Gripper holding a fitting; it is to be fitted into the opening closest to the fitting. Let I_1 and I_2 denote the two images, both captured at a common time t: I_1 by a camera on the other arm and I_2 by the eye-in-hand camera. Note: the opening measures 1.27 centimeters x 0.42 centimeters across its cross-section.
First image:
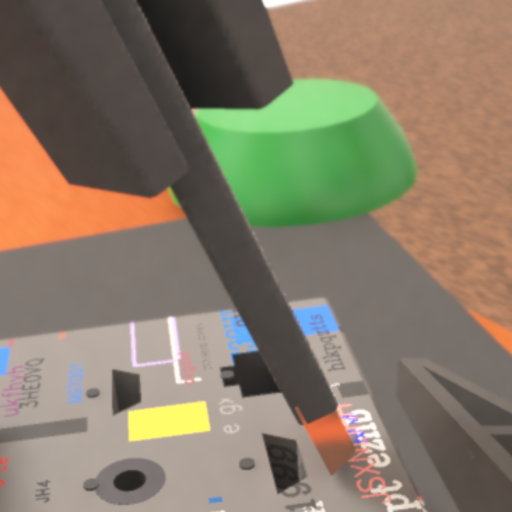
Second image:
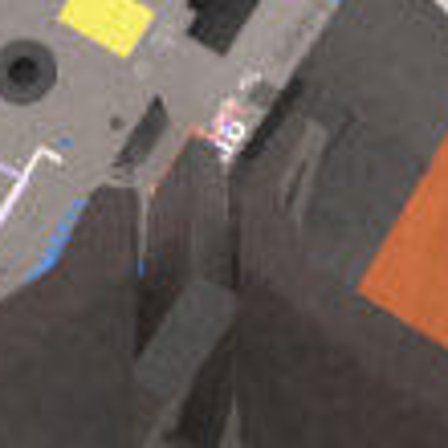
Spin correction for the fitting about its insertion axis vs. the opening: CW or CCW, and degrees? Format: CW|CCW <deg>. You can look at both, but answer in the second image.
CW 2
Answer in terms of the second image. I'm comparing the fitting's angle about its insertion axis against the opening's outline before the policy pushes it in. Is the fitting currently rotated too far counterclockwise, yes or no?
Yes.
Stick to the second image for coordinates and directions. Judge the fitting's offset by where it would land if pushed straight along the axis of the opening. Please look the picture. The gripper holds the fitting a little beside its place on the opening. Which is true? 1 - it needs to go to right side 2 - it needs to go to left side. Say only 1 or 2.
2
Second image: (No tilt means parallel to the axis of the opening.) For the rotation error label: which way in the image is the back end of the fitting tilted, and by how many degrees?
Left, 18°
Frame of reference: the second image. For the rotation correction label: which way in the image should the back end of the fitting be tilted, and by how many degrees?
Right, 18°
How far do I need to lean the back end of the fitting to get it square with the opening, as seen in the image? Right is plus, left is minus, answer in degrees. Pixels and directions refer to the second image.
18°
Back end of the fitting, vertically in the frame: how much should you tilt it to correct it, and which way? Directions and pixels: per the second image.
9°, down
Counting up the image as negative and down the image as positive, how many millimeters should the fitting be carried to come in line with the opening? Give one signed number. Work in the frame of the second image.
-3 mm
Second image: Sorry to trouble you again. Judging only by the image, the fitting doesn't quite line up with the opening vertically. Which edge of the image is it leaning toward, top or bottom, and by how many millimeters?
Bottom, 3 mm
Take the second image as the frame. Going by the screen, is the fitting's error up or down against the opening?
The error is down on the screen.
